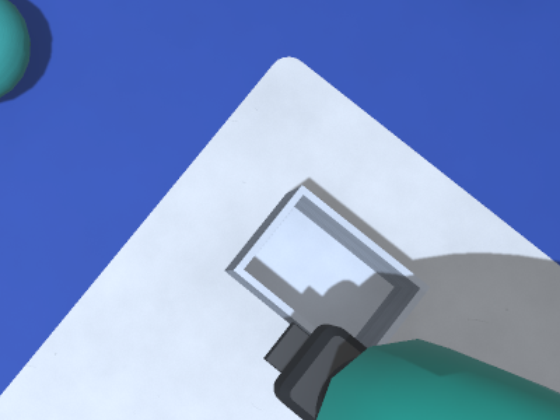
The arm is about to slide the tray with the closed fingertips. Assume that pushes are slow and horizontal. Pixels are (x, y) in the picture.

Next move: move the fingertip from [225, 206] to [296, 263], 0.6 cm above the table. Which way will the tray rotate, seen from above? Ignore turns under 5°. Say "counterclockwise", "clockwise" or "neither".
neither

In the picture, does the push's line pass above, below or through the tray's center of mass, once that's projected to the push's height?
Through it

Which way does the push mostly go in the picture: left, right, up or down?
right
